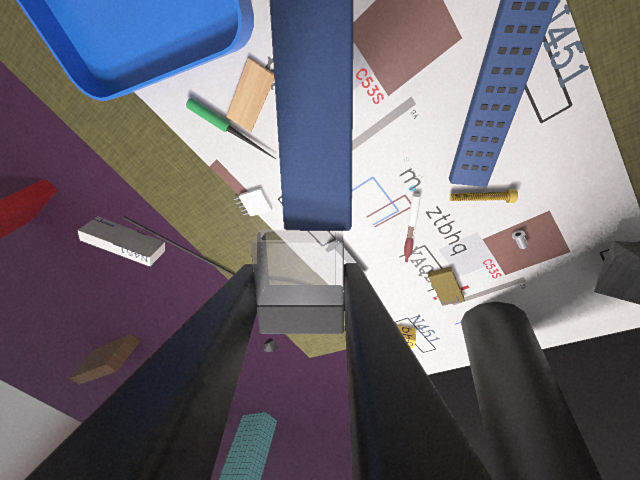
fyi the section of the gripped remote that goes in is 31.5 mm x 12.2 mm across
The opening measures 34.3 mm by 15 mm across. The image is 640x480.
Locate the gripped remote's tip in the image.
(318, 228)
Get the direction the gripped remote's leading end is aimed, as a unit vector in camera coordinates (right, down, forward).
[0.02, 0.95, 0.30]
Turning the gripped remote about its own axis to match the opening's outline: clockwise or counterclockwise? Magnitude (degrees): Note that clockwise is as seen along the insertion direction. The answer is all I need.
Counterclockwise, 5 degrees
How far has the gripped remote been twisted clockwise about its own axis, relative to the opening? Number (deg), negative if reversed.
5
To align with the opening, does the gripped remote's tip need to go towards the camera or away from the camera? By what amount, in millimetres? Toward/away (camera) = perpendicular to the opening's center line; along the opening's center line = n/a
Towards, 1.1 mm
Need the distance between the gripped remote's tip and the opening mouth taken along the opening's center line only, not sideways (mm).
2.8 mm
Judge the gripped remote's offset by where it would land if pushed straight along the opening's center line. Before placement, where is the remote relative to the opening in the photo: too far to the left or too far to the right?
It's too far to the right.
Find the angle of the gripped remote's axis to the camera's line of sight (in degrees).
75 degrees
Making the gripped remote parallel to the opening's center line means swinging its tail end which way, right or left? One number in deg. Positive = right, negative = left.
0
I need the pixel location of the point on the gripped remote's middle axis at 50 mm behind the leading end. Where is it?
(315, 114)
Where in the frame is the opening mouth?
(299, 235)
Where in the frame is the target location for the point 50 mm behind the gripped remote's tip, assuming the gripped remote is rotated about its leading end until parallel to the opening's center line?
(315, 114)
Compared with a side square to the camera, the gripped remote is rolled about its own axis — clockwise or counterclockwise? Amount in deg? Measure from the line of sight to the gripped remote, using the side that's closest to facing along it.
Clockwise, 8 degrees
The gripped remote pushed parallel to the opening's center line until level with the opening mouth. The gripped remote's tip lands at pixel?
(318, 233)
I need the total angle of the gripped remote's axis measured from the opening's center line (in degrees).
0 degrees
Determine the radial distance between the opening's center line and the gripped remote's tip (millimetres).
9.3 mm
